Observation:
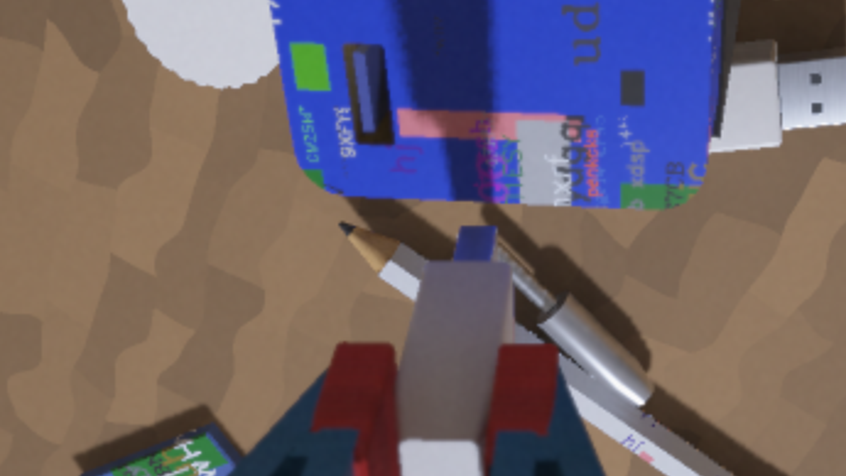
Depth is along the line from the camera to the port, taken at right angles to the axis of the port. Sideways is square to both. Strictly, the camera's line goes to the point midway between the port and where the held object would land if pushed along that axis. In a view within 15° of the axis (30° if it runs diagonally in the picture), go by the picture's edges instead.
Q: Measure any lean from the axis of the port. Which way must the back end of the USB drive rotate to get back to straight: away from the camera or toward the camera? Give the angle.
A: Away from the camera, 4°
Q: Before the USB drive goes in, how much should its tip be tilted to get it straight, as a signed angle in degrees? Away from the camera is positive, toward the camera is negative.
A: -4°
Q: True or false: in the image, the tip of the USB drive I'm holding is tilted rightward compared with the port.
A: False
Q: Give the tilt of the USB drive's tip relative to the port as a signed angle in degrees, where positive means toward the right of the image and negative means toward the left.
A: -6°
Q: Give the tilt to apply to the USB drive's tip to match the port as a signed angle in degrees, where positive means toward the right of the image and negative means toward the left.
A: +6°
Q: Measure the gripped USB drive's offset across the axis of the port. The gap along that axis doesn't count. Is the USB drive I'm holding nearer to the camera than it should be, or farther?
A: It's farther than it should be.
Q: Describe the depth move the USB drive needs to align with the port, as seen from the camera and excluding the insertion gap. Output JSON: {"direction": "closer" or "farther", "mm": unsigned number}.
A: {"direction": "closer", "mm": 9.8}
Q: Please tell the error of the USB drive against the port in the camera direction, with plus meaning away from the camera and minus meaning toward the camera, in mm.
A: +9.8 mm
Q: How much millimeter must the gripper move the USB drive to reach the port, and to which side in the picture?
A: 21.3 mm to the left
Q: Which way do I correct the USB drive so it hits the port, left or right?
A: left
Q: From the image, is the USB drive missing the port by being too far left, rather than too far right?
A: No
